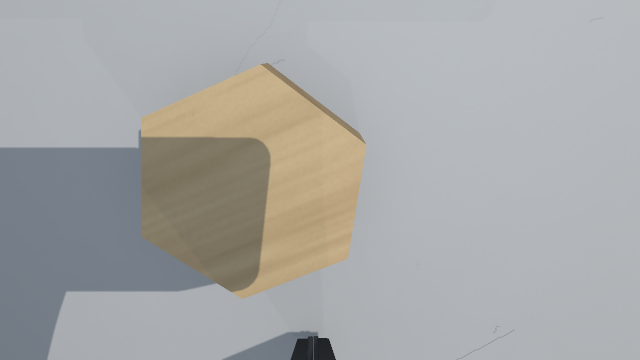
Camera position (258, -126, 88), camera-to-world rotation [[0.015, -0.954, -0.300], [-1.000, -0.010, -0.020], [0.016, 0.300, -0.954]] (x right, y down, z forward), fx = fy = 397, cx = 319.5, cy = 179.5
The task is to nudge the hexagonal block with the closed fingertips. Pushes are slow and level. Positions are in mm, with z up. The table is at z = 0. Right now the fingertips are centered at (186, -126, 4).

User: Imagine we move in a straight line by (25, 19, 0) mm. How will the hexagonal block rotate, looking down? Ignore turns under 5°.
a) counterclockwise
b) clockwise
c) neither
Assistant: b
